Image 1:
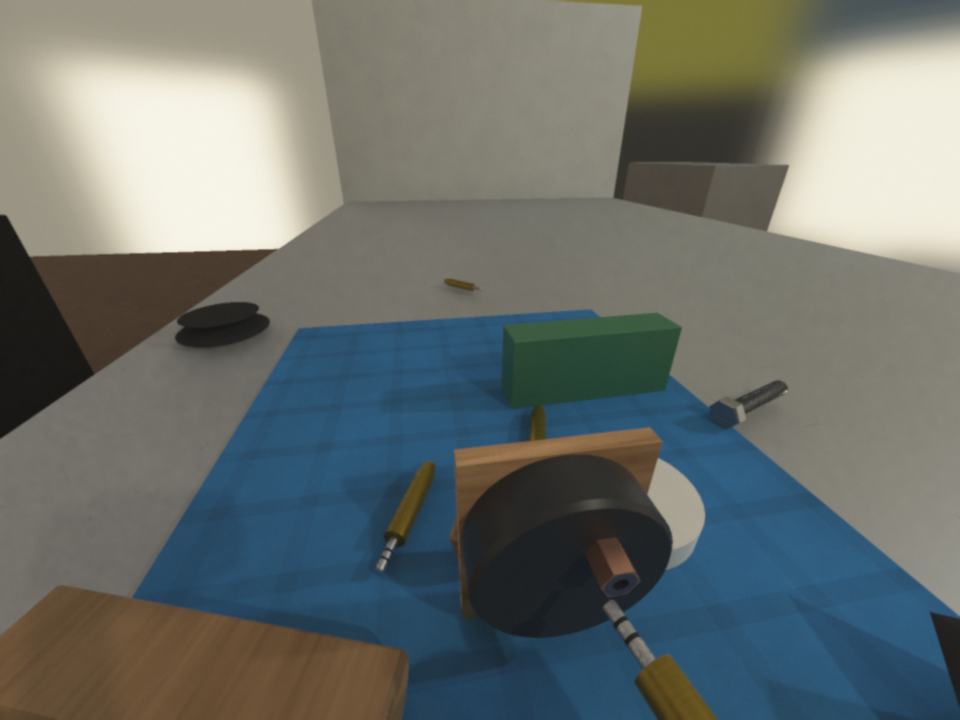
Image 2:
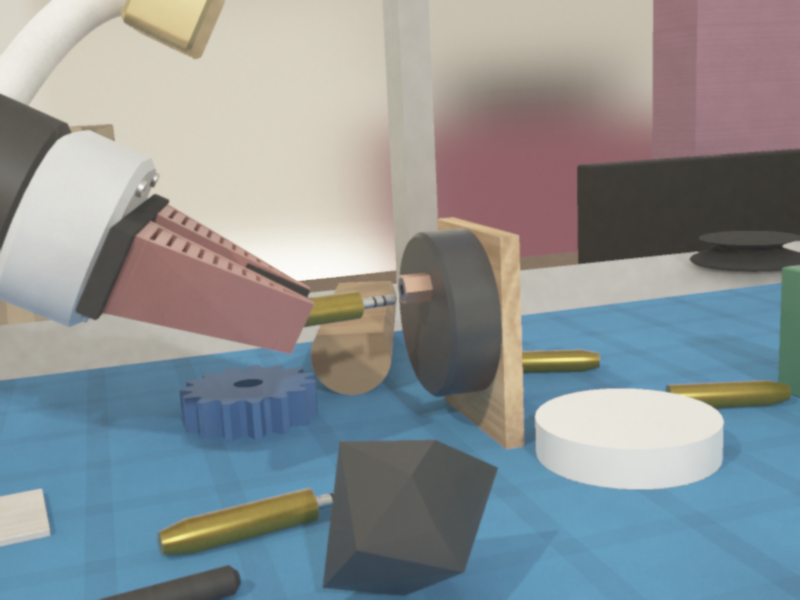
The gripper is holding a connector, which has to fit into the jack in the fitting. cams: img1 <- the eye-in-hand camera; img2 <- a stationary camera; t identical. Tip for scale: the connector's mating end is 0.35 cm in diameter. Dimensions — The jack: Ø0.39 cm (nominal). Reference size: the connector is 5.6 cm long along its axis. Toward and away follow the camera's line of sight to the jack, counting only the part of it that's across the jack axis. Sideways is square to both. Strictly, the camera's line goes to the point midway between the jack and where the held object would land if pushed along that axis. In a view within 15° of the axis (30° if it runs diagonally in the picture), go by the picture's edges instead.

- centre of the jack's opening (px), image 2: [402, 289]
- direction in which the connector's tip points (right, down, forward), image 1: [-0.38, -0.42, 0.82]
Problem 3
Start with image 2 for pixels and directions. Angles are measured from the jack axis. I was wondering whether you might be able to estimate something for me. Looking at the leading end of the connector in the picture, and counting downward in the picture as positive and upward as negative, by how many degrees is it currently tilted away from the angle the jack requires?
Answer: -2°
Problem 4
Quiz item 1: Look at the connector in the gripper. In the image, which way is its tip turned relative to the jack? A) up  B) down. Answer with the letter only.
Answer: A
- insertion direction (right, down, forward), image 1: [-0.17, -0.47, 0.87]
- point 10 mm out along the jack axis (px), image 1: [644, 631]
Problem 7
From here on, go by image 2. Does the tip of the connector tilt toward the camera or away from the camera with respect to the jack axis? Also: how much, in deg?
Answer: away, 12°
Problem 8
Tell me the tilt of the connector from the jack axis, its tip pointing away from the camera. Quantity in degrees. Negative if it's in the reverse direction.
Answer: 12
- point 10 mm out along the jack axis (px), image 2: [372, 293]
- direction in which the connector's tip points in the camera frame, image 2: [0.86, -0.13, 0.49]
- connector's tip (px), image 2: [394, 299]
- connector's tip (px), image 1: [607, 603]
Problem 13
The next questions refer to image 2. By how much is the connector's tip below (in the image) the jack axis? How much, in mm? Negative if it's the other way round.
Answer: 2.8
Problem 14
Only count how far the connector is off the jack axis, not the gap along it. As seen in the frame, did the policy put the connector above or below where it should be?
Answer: Below
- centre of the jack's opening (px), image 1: [620, 584]
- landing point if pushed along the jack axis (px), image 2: [399, 298]
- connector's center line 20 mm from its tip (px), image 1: [677, 705]
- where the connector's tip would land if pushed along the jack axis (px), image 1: [604, 596]
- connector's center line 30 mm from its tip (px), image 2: [312, 311]
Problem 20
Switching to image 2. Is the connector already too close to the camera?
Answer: No
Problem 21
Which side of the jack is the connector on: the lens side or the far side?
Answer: the far side
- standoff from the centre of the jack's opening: 1.6 mm
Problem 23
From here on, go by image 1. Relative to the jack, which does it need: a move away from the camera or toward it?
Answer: toward
